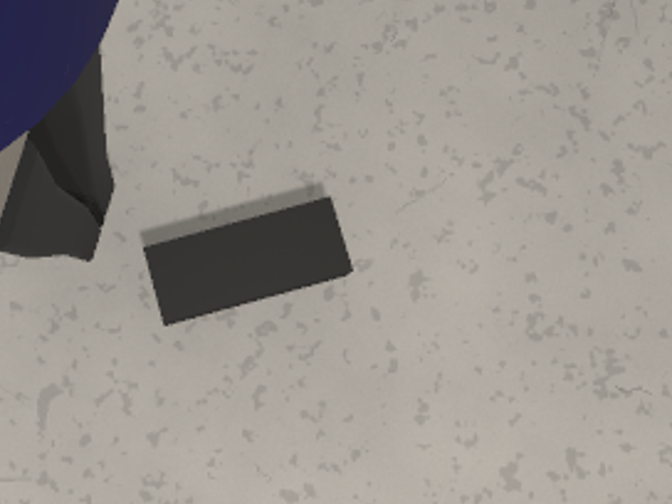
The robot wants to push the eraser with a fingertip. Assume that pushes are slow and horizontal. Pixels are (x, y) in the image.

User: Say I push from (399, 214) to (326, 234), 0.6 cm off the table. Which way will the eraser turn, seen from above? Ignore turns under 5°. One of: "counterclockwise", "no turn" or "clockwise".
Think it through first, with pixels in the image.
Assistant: In the image, it goes mostly left.
The center of mass is at (246, 261).
The push's line passes through the center of mass.
Pushing left, through the center of mass, slides it with almost no turn.
Answer: no turn
